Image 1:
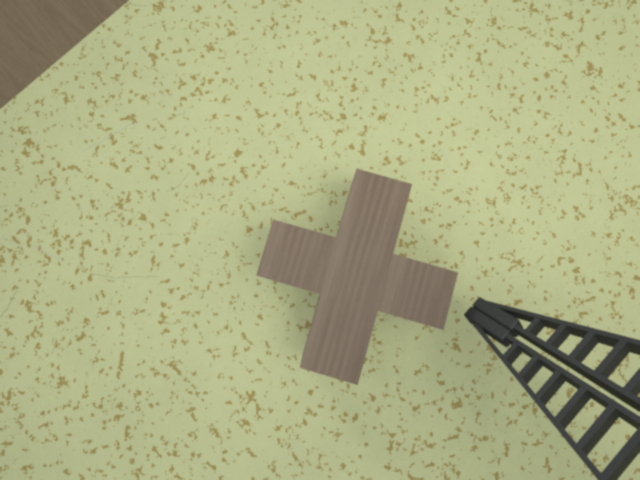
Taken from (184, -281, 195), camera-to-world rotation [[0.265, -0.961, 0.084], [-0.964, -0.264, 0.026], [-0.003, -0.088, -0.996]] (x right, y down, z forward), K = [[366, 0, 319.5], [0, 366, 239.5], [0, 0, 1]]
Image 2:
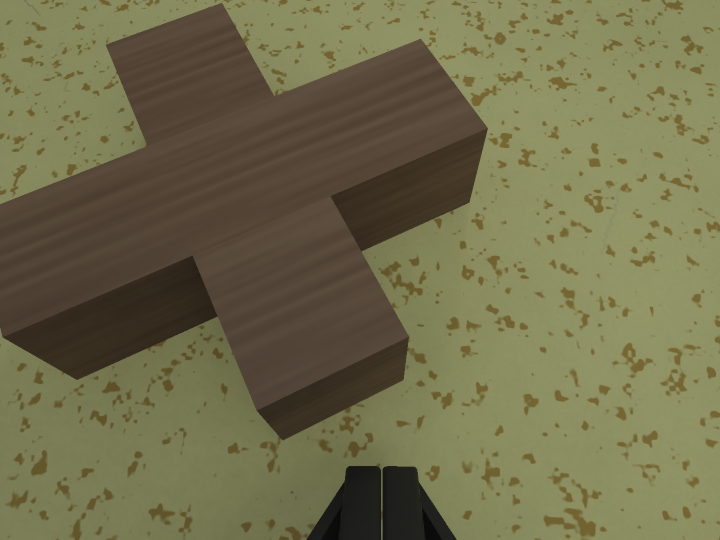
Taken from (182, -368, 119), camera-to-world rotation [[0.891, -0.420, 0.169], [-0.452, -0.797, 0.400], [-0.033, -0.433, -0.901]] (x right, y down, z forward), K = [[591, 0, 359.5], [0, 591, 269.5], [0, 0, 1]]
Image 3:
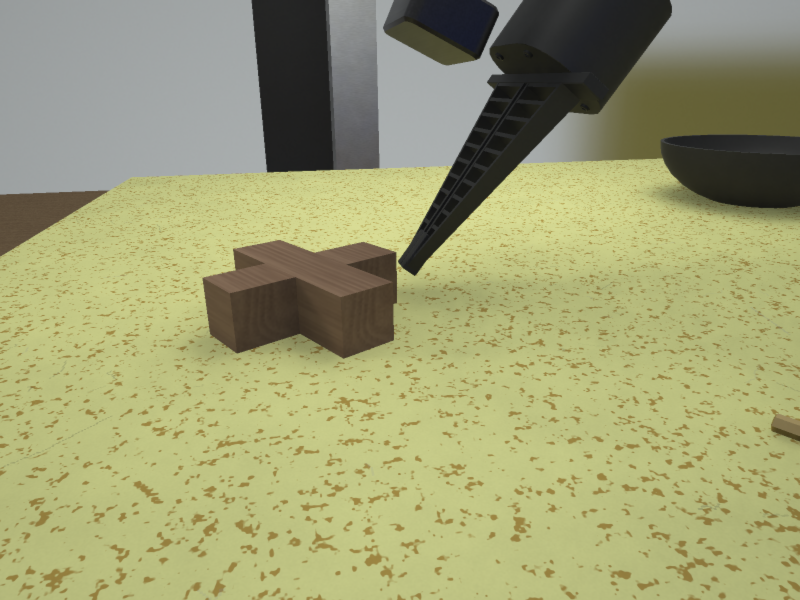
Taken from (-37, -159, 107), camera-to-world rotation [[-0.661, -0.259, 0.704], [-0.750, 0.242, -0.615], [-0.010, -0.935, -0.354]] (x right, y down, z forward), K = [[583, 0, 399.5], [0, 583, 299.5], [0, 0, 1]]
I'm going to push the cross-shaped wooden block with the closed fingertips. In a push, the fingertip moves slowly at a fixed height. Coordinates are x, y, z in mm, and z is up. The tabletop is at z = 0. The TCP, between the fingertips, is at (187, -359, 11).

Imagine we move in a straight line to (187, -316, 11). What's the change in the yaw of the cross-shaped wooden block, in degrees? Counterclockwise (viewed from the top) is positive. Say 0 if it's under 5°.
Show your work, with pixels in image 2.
The push goes from (381, 488) to (284, 285).
In image 2, it goes mostly up.
The center of mass is at (250, 207). Projected to the push's height, it's at (252, 213).
The push's line passes through the center of mass.
Pushing up, through the center of mass, slides it with almost no turn.
Answer: 0
